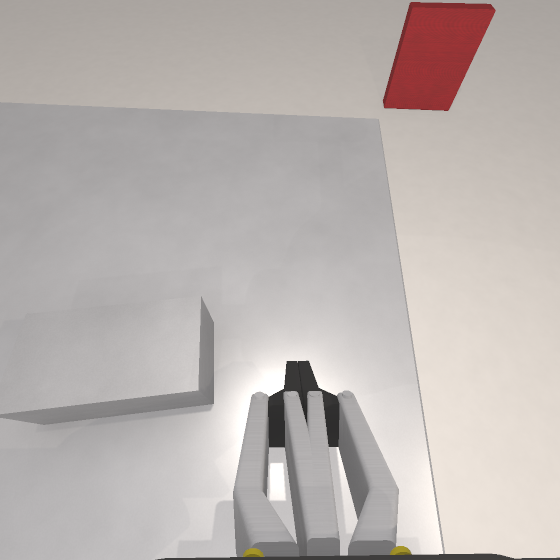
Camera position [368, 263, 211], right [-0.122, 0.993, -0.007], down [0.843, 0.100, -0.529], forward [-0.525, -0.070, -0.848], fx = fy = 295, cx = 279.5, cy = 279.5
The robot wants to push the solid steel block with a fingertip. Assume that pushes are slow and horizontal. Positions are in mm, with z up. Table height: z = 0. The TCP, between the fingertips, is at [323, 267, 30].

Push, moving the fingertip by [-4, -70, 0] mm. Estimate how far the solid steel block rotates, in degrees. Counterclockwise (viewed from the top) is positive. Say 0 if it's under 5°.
0
